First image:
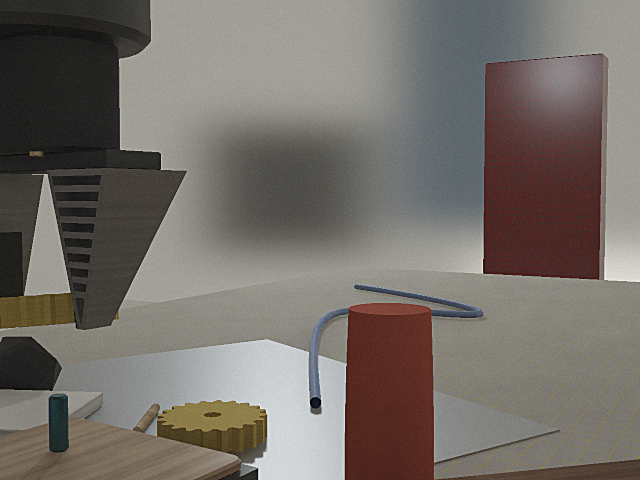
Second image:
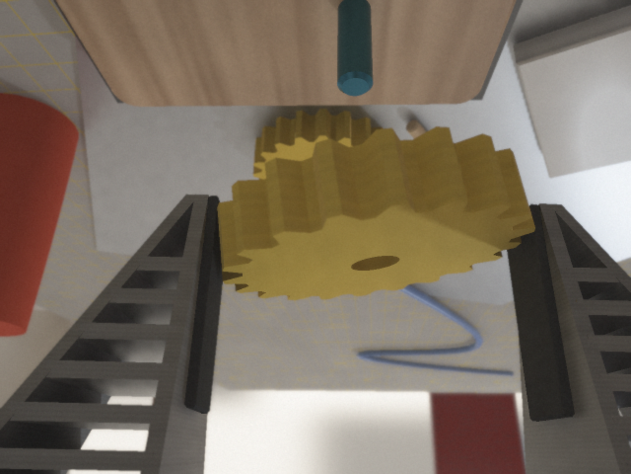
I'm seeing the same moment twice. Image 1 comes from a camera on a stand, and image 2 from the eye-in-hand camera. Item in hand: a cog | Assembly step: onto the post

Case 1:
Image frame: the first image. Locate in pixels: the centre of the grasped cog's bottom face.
[50, 324]

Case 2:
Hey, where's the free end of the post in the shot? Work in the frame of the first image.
[58, 395]

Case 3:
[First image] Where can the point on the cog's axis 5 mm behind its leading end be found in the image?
[49, 310]

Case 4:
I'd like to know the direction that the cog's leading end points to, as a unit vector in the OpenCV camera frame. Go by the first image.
[0.08, 0.99, -0.10]

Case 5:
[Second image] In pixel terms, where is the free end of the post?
[355, 87]

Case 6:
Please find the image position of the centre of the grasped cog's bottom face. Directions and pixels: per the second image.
[365, 205]

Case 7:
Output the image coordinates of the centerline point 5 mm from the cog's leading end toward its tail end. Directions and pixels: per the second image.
[370, 234]

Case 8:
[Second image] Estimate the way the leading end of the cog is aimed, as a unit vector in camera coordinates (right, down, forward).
[-0.13, -0.94, 0.32]

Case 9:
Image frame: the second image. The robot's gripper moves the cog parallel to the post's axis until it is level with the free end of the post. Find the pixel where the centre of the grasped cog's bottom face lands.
[362, 79]

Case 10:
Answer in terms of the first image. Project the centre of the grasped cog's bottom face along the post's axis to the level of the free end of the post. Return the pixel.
[51, 395]

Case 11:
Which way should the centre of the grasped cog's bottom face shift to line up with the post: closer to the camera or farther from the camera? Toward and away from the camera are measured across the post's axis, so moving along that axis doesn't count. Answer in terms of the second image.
farther

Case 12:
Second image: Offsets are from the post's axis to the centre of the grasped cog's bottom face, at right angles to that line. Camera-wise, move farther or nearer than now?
Farther

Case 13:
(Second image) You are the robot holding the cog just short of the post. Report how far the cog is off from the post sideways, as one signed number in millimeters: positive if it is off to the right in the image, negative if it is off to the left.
+1.4 mm

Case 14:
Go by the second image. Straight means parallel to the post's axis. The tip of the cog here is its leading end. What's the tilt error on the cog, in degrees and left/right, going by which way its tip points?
8° left

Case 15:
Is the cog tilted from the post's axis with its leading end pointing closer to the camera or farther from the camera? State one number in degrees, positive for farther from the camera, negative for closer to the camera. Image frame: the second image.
-5

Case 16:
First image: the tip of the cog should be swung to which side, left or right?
left

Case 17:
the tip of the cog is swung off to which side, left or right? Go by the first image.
right
